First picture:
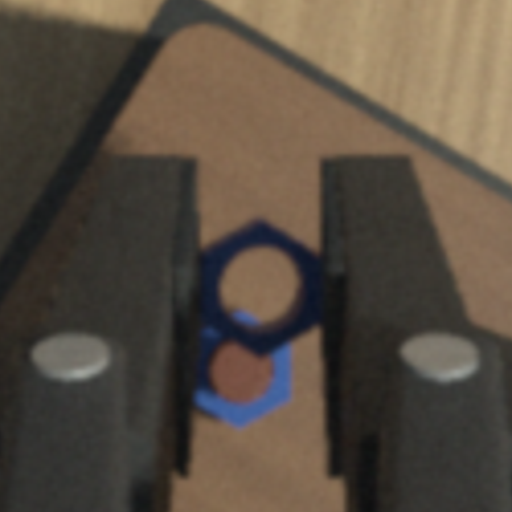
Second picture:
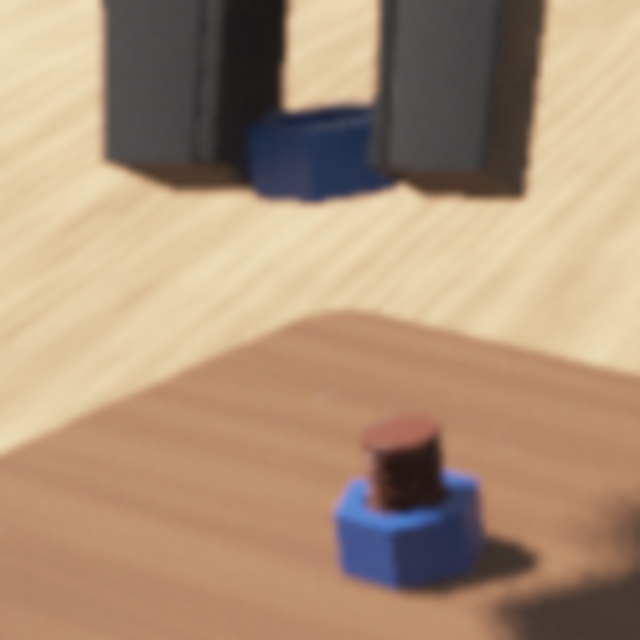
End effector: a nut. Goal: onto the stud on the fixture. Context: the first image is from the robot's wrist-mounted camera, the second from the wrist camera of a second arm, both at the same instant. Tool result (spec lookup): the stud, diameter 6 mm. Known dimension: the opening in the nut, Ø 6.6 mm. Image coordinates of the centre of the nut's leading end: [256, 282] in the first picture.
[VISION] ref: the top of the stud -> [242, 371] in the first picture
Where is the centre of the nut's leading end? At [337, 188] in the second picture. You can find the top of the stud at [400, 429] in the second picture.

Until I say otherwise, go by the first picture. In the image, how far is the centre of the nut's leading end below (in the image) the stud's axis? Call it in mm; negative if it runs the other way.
-8
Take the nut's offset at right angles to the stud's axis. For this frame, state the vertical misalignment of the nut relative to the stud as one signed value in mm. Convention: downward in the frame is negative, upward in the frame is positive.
+8 mm
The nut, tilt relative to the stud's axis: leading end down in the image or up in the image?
Up
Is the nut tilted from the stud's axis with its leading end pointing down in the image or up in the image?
Up
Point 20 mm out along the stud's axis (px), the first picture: [250, 383]
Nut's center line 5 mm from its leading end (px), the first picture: [262, 289]
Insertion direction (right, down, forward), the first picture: [-0.04, 0.22, 0.98]
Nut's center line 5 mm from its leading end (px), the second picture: [327, 116]
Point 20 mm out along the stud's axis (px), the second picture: [372, 170]
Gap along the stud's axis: 21 mm
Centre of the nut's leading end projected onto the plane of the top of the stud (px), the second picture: [369, 477]
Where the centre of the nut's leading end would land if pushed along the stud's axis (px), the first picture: [247, 282]
